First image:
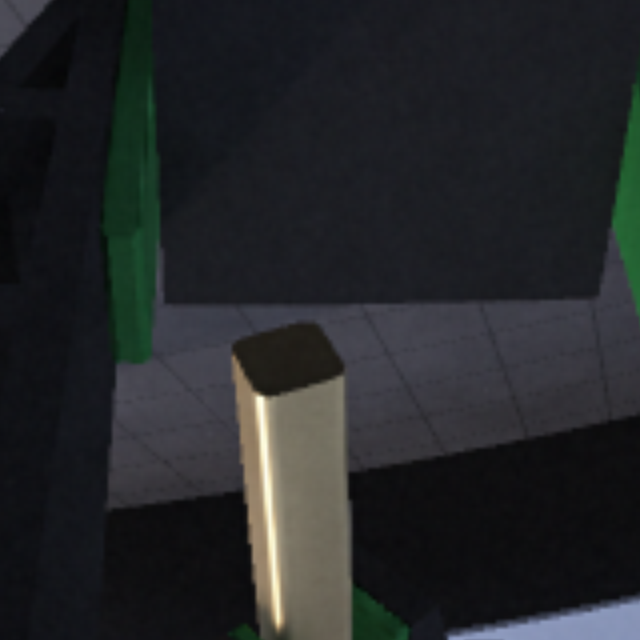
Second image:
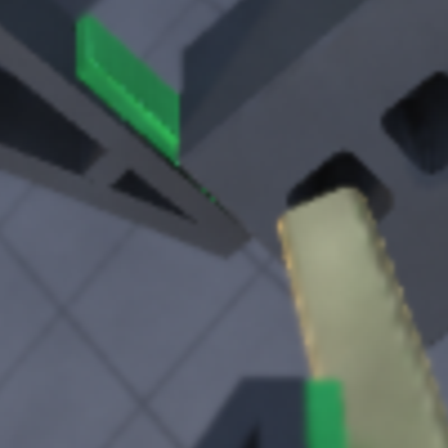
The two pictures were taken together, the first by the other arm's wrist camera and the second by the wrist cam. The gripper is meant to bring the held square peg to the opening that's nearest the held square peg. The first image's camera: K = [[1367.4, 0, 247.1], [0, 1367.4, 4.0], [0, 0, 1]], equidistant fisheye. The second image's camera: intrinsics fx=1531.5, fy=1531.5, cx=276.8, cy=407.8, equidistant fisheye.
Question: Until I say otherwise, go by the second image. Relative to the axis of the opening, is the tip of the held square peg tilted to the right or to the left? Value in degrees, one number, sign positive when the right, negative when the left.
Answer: -3
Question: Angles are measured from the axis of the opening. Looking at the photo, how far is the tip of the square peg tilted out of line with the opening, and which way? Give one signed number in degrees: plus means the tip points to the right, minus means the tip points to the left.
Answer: -3°
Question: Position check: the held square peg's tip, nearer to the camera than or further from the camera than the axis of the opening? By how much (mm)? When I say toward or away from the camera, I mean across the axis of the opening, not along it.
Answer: Nearer, 2.9 mm
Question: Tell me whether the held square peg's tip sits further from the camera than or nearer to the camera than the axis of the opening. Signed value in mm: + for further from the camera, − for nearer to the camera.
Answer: -2.9
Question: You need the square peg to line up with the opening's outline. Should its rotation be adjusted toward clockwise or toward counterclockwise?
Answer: It should be adjusted toward counterclockwise.
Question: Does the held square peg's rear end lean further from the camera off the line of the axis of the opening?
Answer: No
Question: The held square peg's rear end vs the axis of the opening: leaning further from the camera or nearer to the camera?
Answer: Nearer
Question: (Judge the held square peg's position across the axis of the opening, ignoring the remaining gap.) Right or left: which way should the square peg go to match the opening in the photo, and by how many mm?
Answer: Right, 1.4 mm
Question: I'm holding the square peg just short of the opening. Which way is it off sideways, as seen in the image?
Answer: Left.
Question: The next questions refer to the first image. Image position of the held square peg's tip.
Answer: (287, 358)
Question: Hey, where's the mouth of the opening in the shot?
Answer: (285, 202)
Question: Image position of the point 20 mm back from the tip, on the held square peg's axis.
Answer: (298, 519)
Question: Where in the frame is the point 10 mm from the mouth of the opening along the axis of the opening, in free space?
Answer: (283, 301)
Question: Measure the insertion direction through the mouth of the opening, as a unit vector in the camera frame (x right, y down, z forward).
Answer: [0.00, -0.89, -0.45]
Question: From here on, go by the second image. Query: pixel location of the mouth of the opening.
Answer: (340, 200)
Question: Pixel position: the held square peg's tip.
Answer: (332, 238)
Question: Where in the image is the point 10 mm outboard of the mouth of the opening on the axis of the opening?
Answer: (349, 247)
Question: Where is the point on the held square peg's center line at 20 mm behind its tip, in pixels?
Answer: (364, 344)
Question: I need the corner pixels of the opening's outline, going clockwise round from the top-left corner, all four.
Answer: (279, 198), (345, 143), (402, 203), (336, 255)
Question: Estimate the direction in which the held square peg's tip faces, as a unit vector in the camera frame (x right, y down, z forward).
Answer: [-0.09, -0.49, 0.87]
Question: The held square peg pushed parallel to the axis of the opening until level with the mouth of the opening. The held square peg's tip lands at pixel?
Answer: (321, 176)
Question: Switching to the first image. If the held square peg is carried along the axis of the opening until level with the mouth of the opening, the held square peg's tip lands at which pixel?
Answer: (290, 226)
